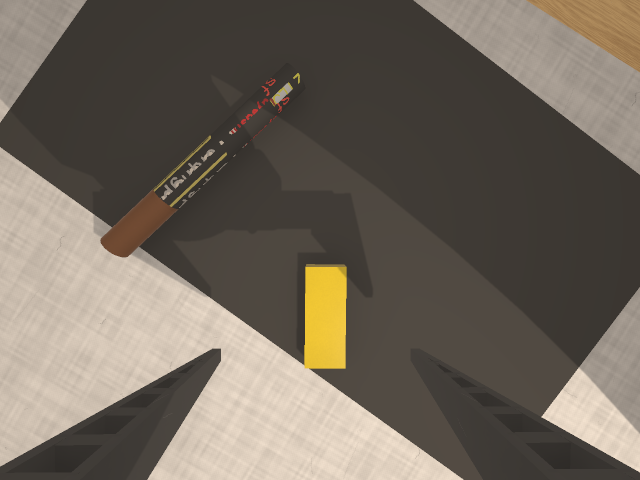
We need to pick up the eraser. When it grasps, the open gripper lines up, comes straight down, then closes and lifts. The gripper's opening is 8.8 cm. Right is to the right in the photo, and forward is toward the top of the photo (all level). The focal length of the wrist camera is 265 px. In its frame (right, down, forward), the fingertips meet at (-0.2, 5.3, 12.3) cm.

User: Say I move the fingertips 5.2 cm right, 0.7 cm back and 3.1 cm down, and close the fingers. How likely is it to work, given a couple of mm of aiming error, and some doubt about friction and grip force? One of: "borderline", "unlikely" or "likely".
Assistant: unlikely
